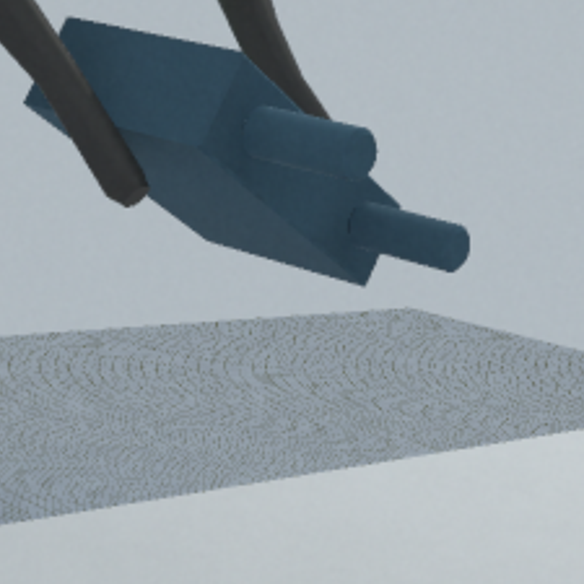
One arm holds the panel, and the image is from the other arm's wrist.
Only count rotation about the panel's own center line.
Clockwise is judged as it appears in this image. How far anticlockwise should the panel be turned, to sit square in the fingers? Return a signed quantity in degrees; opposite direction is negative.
27

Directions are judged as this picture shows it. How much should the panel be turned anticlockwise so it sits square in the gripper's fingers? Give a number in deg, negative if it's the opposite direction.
27
